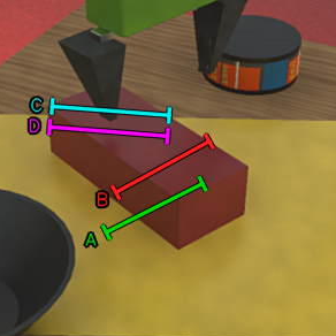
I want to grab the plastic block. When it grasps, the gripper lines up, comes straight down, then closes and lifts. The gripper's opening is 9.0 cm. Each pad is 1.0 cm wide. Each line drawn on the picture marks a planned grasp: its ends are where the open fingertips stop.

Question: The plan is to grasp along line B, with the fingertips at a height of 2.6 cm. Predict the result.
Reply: It's held firmly, and lifts cleanly.
